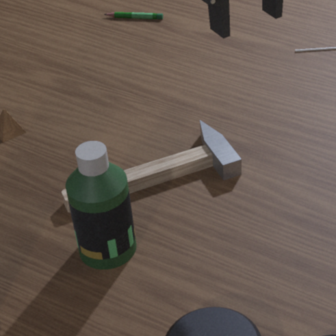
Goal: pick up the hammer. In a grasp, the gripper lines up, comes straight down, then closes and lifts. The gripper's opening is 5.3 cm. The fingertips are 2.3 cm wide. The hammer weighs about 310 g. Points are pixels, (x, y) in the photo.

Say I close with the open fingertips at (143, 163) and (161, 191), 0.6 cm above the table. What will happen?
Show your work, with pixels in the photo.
Way in: clear.
The fingers overlap it by 1.1 cm from their tips.
Width at the pads: 2.0 cm
Once gripped, the pads press on it head-on.
Weight: about 310 g
Center of mass: (210, 154), 7.1 cm horizontally from the middle of where it's gripped
The pads can hold that.
Answer: It's held firmly, and lifts cleanly.
